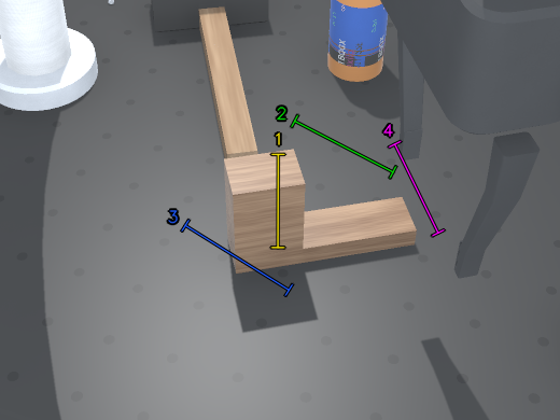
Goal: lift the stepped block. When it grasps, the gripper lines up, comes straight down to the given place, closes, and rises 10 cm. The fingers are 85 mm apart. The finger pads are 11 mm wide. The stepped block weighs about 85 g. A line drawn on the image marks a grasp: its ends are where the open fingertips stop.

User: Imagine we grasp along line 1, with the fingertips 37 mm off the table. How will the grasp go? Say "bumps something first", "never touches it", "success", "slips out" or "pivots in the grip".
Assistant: success
